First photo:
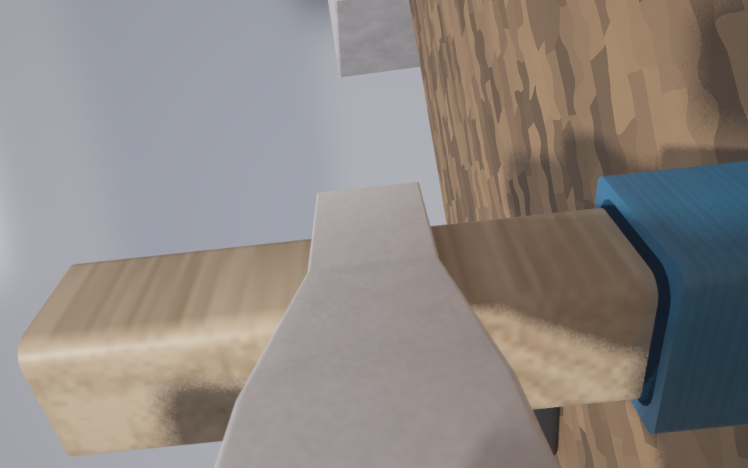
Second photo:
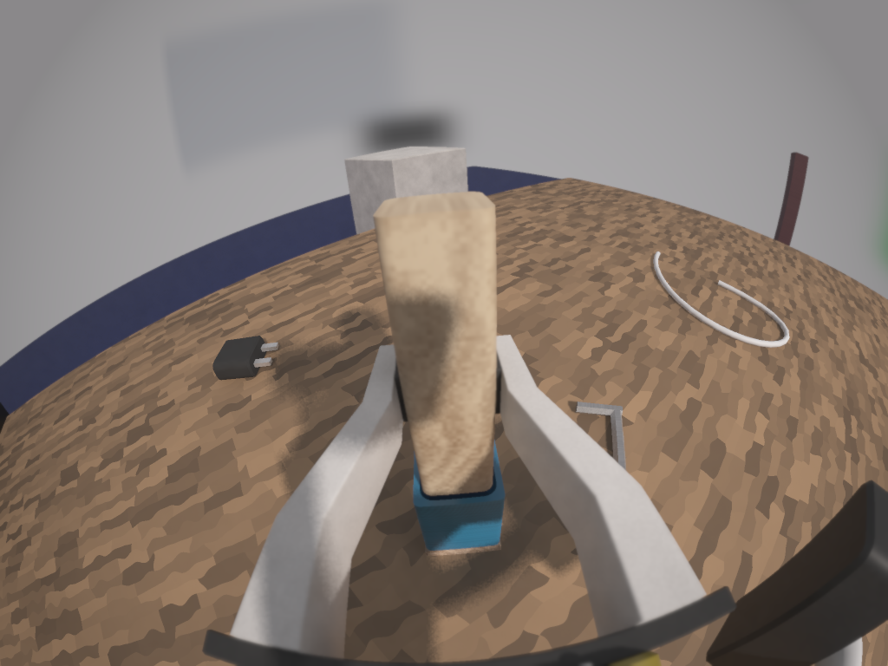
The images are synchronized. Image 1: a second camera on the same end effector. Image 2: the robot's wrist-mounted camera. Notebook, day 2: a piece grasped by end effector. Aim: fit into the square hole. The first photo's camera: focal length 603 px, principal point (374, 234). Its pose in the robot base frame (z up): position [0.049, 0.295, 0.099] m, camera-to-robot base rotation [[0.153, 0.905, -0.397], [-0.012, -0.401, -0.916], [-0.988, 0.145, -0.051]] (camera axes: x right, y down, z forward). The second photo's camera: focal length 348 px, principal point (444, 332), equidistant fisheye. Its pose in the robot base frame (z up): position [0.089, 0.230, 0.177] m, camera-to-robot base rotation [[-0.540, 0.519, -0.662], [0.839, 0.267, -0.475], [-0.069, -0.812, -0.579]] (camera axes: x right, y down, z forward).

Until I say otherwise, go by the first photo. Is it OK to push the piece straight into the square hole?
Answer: Yes. It's lined up and straight, so guide it straight in.
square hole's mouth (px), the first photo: (624, 299)
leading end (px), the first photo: (617, 300)
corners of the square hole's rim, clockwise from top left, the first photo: (601, 189), (675, 279), (648, 419), (588, 312)
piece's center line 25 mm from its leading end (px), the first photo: (489, 313)
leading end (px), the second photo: (455, 466)
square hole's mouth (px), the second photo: (456, 468)
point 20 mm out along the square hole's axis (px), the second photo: (454, 437)
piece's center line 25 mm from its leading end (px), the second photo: (452, 426)
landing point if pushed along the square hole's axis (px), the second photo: (455, 467)
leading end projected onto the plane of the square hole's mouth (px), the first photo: (623, 299)
